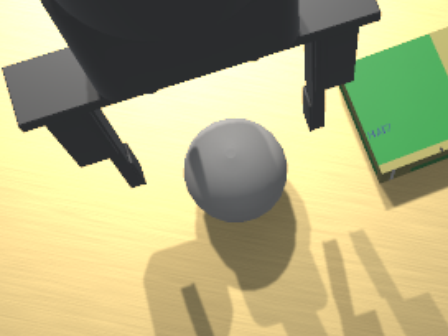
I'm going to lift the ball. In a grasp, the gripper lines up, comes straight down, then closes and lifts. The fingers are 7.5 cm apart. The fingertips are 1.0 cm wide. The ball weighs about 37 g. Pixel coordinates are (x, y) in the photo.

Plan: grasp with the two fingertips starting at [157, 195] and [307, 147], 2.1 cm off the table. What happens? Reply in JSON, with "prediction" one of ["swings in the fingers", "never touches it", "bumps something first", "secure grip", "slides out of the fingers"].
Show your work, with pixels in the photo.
Way in: clear.
The fingers overlap it by 2.8 cm from their tips.
Width at the pads: 4.8 cm
Once gripped, the pads press on it head-on.
Weight: about 37 g
Center of mass: [235, 170], 0.2 cm horizontally from the middle of where it's gripped
The pads can hold that.
Answer: {"prediction": "secure grip"}
